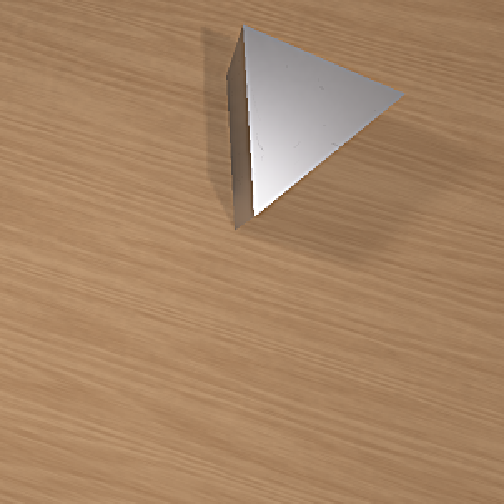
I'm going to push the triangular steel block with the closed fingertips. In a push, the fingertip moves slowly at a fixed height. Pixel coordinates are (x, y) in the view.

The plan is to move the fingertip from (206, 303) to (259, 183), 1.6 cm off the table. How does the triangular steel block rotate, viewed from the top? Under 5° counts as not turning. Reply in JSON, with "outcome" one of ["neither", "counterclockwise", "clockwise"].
{"outcome": "neither"}
